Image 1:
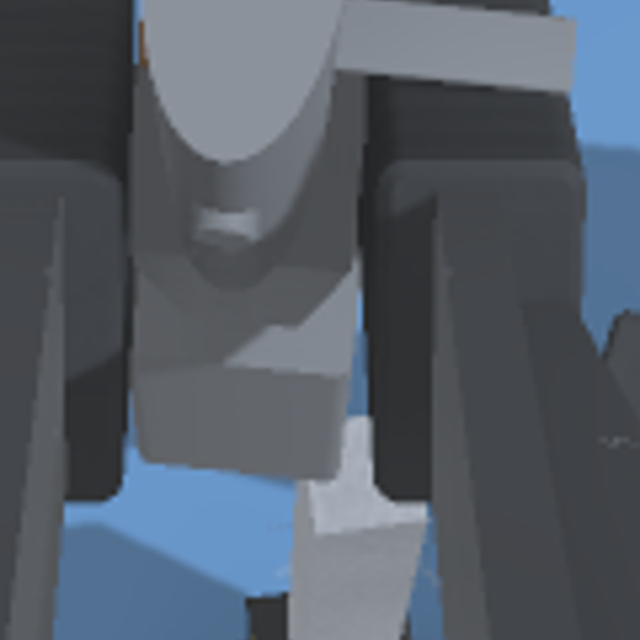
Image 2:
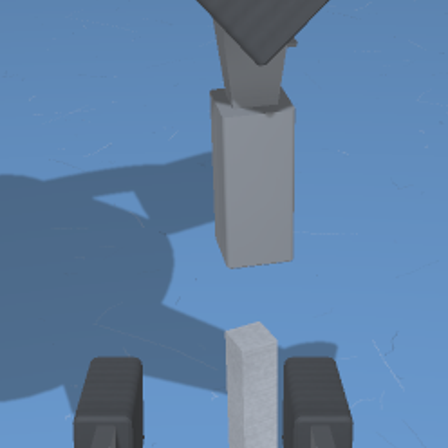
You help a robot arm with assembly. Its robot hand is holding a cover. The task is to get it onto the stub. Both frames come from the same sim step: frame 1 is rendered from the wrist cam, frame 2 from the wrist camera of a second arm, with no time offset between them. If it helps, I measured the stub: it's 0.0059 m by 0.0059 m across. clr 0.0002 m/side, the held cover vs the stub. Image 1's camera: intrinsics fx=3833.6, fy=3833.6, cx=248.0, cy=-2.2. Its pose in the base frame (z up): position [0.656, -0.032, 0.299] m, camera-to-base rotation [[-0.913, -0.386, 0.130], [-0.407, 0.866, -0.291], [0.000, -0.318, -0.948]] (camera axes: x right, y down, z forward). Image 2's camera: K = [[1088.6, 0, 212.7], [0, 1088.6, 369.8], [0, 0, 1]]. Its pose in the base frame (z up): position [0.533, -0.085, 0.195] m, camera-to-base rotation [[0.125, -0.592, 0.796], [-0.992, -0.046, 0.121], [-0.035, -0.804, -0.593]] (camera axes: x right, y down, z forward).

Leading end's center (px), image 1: (248, 375)
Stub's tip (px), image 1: (363, 472)
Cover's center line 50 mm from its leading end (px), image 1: (248, 71)
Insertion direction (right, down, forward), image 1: [0.00, 0.32, 0.95]
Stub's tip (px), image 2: (251, 335)
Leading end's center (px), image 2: (253, 249)
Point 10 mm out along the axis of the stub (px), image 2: (250, 279)
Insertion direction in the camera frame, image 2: [0.04, 0.80, 0.59]
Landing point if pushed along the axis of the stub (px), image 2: (254, 311)
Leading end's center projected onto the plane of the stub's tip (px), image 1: (248, 423)
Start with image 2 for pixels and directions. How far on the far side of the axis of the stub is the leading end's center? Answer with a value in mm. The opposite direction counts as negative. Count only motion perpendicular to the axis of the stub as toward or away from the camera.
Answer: +6.5
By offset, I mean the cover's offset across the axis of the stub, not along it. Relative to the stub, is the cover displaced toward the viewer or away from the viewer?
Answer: Away from the viewer
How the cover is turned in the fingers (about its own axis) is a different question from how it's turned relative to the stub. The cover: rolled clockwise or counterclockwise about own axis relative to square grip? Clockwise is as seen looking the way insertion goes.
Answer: Clockwise
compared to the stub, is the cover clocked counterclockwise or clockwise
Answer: clockwise
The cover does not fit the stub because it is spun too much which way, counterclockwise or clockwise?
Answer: clockwise
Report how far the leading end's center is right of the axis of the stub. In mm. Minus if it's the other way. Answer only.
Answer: +0.6
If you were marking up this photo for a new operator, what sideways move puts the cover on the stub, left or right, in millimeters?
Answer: Left, 0.6 mm
